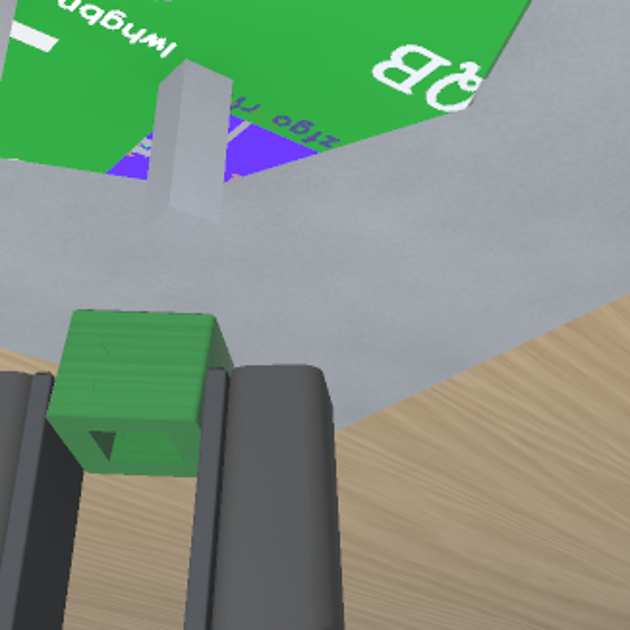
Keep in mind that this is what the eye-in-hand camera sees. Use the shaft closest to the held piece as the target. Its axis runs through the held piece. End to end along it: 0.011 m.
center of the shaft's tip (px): [180, 226]
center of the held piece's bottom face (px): [159, 344]
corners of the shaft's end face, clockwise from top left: [140, 228], [169, 206], [219, 224], [190, 246]
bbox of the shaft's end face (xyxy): [140, 206, 219, 246]
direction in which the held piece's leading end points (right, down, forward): [0.04, -0.84, 0.54]
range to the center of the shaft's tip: 13.1 cm
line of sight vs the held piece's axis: 64°
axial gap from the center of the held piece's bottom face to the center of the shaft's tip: 14.0 mm
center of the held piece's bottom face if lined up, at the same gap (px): [167, 346]
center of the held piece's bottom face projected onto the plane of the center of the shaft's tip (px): [173, 224]
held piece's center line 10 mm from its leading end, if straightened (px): [149, 438]
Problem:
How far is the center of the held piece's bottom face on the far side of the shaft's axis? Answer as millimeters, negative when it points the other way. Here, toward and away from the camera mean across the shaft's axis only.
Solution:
-0.3
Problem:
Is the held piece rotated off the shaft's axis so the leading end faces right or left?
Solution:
right
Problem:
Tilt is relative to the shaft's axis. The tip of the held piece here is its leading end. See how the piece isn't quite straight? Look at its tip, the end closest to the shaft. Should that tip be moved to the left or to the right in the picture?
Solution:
Left
